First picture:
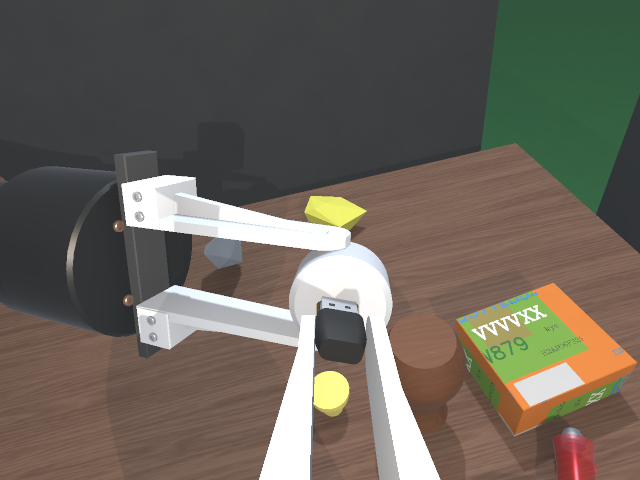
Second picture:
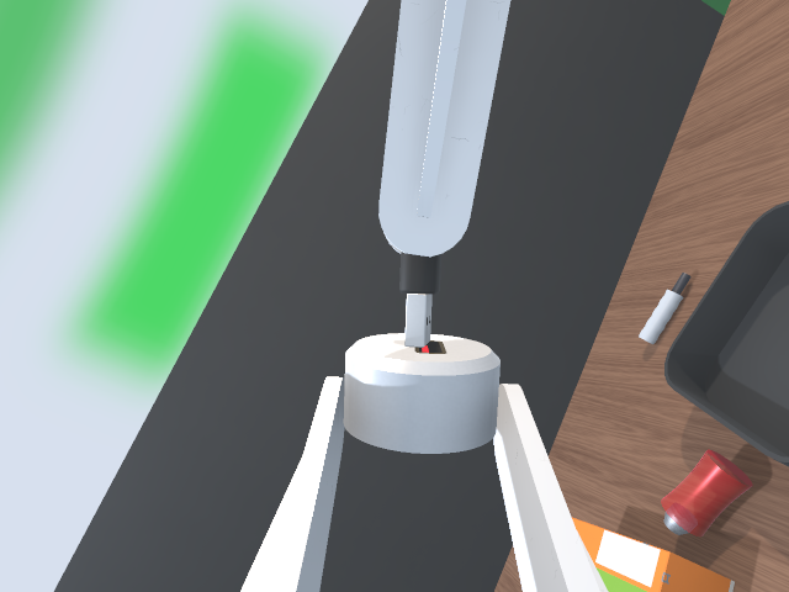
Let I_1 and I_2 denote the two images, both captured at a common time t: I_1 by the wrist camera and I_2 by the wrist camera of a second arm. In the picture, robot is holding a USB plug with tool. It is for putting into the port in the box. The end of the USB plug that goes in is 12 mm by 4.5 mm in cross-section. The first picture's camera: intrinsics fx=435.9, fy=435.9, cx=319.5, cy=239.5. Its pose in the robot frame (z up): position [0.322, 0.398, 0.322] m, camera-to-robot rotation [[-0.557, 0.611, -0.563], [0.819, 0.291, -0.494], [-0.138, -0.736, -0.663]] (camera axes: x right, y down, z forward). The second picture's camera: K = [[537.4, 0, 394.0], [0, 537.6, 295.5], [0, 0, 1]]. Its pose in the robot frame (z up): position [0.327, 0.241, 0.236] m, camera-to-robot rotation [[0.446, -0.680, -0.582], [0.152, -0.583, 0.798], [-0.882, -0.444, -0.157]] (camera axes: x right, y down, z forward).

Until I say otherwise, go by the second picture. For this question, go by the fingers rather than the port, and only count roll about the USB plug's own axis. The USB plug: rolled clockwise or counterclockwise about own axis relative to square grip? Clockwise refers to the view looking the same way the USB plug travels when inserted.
clockwise

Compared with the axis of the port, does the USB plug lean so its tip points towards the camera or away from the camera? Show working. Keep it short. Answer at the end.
If it were straight, the USB plug would be seen about 78° from end-on
It's seen about 82° from end-on
Its rear end leans 82 - 78 = 4° away from the camera, so its tip points towards the camera
So: towards

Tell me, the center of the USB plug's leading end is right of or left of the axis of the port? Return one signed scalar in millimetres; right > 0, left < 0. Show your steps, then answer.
Tip at (417, 344), port at (429, 346)
Gap along the axis ≈ 0.5 mm
Pushed straight in, it lands at (417, 346)
Its miss has a component of 11.9 px left
Scale that way ≈ 4.28 px/mm
Offset = 11.9 / 4.28 = 2.8 mm
So: -2.8

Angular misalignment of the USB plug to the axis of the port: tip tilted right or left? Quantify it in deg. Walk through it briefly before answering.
Tip at (417, 344)
10 mm back along its center line: (419, 301)
If it were straight, that would be at (419, 301)
The difference has a component of 0.0 px right
At about 4.31 px/mm, that's 0.0 / 4.31 = 0.0 mm
Its rear end leans asin(0.0 / 10) = 0° that way
So: 0°

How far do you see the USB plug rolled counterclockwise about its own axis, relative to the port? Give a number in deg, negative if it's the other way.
-10
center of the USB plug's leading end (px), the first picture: (338, 304)
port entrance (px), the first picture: (337, 311)
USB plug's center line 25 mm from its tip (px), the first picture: (340, 342)
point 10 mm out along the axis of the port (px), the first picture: (336, 325)
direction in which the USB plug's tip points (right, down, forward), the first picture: [0.01, -0.30, 0.95]
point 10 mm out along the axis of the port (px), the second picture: (431, 304)
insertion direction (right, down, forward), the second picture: [-0.04, 0.99, 0.12]
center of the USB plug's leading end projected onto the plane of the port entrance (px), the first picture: (338, 303)

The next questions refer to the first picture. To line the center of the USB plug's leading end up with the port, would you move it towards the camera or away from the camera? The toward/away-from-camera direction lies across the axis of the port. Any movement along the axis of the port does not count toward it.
away

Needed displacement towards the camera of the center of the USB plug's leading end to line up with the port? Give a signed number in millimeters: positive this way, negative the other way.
-2.8

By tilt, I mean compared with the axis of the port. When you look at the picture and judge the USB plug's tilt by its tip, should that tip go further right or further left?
The tip should go further right.
